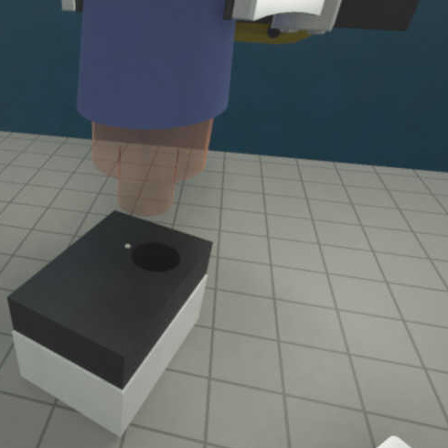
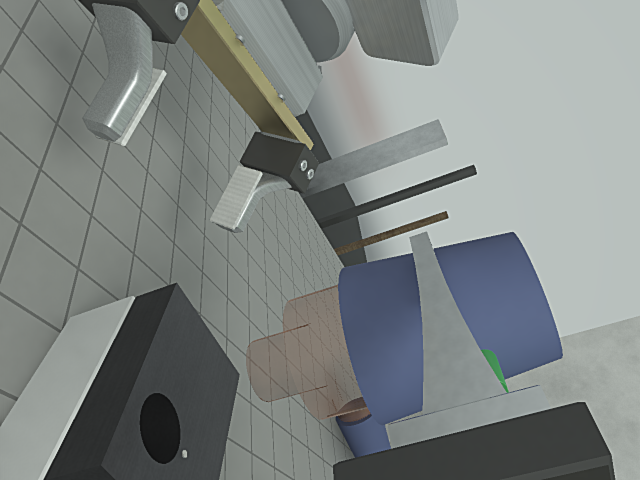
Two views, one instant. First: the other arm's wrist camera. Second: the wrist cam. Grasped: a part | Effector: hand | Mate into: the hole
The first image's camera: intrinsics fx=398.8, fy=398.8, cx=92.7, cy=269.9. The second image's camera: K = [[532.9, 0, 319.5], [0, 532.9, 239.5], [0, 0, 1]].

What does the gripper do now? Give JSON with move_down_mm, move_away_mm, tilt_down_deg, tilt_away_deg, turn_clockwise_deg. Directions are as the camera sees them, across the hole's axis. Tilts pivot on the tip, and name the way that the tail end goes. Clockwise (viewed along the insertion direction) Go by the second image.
{"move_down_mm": 7.0, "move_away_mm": -8.7, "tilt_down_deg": 0, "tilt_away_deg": 0, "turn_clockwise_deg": 0}
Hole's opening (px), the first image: (155, 256)
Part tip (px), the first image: (144, 203)
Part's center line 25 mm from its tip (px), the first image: (151, 122)
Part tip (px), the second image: (259, 371)
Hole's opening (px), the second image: (161, 427)
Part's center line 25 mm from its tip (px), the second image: (344, 347)
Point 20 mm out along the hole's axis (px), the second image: (227, 408)
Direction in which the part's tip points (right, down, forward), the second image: [-0.92, 0.31, 0.22]
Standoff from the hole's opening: 0.0276 m
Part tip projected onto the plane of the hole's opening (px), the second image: (173, 397)
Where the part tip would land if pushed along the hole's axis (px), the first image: (139, 271)
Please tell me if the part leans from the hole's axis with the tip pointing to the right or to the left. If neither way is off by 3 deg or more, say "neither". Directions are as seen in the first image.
neither
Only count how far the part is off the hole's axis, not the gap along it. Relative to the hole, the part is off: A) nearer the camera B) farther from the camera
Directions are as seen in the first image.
A
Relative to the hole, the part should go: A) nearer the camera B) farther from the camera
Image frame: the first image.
B
